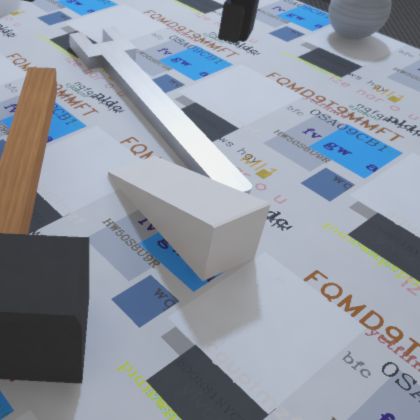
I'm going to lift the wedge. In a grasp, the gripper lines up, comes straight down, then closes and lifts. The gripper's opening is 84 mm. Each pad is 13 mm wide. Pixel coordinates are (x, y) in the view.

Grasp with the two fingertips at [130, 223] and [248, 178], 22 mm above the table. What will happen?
It's held firmly, and lifts cleanly.
